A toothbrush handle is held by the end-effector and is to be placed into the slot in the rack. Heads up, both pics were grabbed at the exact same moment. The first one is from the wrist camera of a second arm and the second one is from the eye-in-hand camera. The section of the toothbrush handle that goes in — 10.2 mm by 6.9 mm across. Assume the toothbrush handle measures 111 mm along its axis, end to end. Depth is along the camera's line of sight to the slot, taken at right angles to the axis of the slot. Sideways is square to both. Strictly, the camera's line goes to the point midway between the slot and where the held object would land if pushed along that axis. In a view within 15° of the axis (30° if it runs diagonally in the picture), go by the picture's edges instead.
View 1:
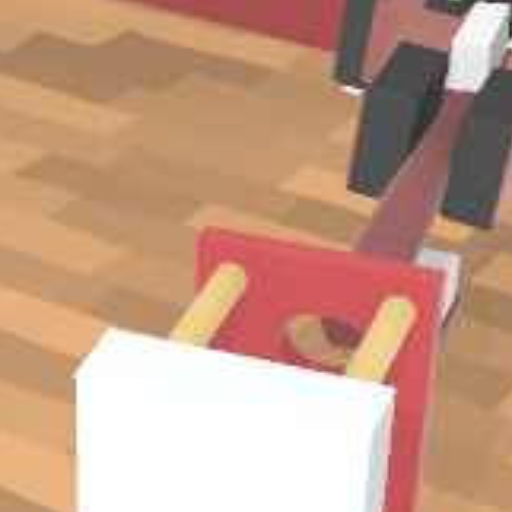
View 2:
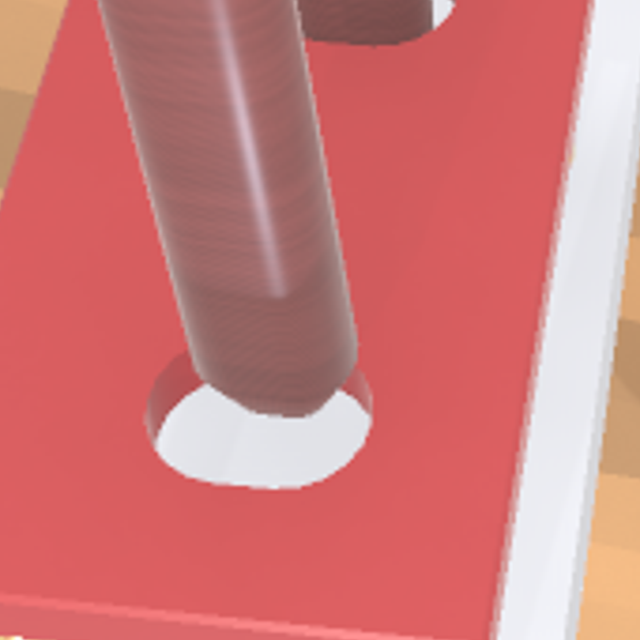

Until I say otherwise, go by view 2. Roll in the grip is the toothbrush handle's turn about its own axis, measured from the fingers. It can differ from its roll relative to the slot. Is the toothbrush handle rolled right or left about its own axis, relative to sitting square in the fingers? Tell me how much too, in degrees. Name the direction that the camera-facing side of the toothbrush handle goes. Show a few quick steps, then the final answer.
Across its leading end, its midline runs from [235, 381] to [331, 393]
Square in the fingers, that would run from [233, 388] to [332, 386]
So it's rolled about 9° left
So: Left, 9°
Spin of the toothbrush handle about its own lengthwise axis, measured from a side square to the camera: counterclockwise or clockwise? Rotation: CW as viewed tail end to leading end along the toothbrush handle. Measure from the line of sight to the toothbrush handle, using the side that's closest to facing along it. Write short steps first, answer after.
Across its leading end, its midline runs from [235, 381] to [331, 393]
Square to the camera, that would run from [234, 399] to [332, 375]
So it's rolled about 25° clockwise
So: Clockwise
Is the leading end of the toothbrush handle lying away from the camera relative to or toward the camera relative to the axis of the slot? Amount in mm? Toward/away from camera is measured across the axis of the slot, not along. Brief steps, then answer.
View 2: leading end at [283, 387], slot at [259, 409]
View 1: leading end at [344, 336], slot at [332, 334]
Let g be the gap along the axis, d the offset away from view 2's camera, and s the offset to the right in view 2
s ≈ 1.7 mm
In view 2 it looks 1.0 mm out along the axis: 0.55 g + 0.83 d - 0.01 s = 1.0
In view 1 it looks 0.6 mm out along the axis: 0.56 g - 0.83 d + 0.04 s = 0.6
Solving: g = 1.4 mm, d = 0.3 mm
So: Away, 0.3 mm
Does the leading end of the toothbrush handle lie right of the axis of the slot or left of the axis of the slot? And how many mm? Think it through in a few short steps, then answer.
Leading end at [283, 387], slot at [259, 409]
Gap along the axis ≈ 1.4 mm
Pushed straight in, it lands at [285, 400]
Its miss has a component of 27.3 px right
Scale that way ≈ 16.43 px/mm
Offset = 27.3 / 16.43 = 1.7 mm
So: Right, 1.7 mm
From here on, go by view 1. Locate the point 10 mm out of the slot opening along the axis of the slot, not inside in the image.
[351, 302]
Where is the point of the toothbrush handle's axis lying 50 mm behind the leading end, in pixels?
[416, 190]
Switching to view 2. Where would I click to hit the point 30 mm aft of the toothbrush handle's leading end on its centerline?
[212, 69]
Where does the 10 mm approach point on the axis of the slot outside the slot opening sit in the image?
[242, 315]
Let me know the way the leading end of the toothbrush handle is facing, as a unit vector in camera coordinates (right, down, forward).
[0.05, 0.68, 0.73]
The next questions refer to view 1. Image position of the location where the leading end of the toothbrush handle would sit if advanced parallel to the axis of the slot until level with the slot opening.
[341, 340]
